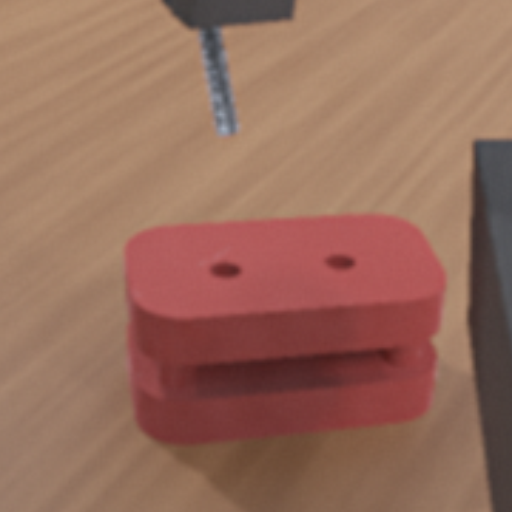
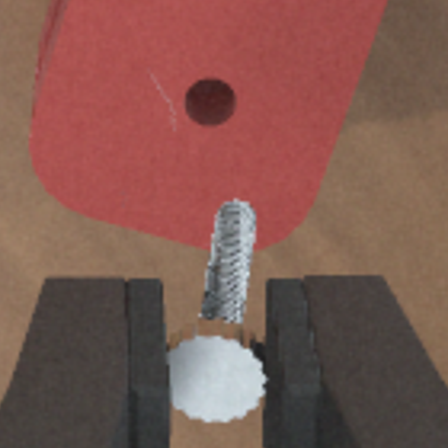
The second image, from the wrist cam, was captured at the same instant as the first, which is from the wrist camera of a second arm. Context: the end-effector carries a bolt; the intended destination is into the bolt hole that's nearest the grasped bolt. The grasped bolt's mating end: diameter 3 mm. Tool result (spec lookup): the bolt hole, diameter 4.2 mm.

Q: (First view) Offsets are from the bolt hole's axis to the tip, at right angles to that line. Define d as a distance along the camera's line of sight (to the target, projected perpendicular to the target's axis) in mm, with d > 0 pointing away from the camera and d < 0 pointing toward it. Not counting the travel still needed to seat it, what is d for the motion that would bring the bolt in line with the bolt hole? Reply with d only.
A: 1.6
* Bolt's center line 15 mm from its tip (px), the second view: (219, 333)
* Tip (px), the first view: (228, 132)

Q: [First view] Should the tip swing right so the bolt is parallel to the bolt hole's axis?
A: No

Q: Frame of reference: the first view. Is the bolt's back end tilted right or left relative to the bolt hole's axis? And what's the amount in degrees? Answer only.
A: 10° left
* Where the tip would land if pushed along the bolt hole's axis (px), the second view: (228, 109)
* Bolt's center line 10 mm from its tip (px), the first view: (214, 54)
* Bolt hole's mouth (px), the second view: (210, 102)
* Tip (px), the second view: (236, 215)

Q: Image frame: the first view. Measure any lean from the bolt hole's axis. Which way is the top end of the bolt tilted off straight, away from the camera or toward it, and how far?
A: Away from the camera, 2 degrees
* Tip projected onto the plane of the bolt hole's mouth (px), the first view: (225, 276)
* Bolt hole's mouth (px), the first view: (225, 270)
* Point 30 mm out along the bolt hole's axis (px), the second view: (220, 263)
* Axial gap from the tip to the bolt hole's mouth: 20.5 mm
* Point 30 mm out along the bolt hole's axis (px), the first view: (228, 54)

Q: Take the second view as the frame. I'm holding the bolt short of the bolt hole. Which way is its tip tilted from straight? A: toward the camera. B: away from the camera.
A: A

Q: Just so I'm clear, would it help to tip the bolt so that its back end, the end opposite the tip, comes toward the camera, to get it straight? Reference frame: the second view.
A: Yes
